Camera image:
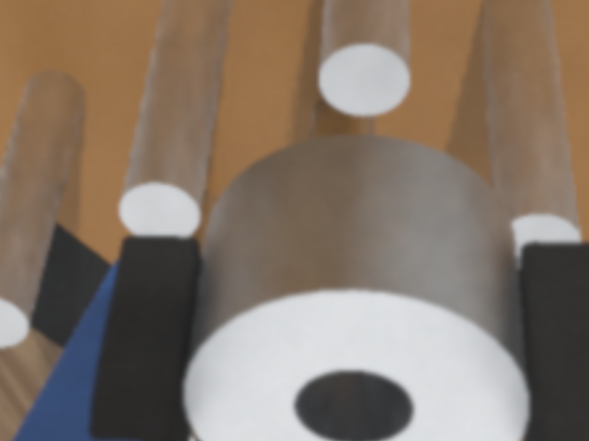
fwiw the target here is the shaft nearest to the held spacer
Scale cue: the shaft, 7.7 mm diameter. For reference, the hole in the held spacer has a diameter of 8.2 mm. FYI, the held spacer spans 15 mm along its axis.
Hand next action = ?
It's lined up and straight, so slide it straight on.
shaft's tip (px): [364, 80]
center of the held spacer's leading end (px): [358, 248]
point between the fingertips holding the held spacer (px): [358, 277]
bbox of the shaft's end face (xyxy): [319, 44, 409, 115]
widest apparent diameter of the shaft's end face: 90 px
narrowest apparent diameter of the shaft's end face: 70 px
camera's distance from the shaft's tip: 12.6 cm
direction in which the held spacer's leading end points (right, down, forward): [0.11, -0.68, 0.72]
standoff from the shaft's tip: 20.7 mm
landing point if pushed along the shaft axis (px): [364, 78]
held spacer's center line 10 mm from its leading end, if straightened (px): [355, 347]
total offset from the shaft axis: 0.2 mm
